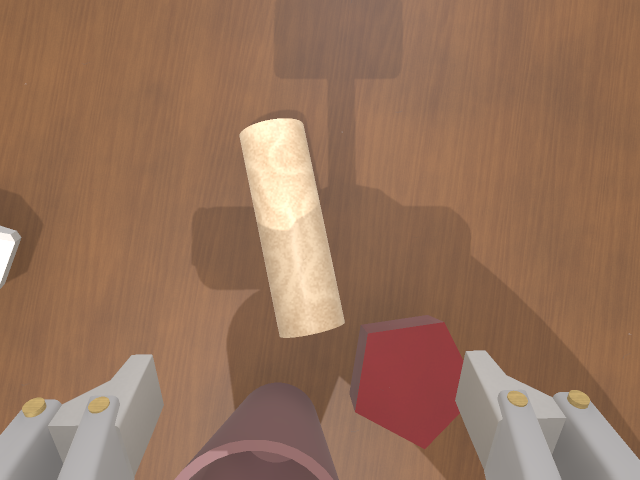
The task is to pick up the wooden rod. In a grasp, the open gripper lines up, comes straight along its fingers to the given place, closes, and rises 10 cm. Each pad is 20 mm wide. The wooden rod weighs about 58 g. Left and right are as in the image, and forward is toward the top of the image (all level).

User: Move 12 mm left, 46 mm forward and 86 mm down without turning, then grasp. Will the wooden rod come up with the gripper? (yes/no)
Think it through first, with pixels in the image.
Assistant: Open fingertips: (198, 240) and (373, 239)
Their height above the table: 22 mm
Way in: clear.
The fingers overlap it by 20 mm from their tips.
Width at the pads: 34 mm
Once gripped, the pads press on it about 15° from head-on.
Weight: about 58 g
Center of mass: (291, 228)
The pads can hold that.
Answer: yes
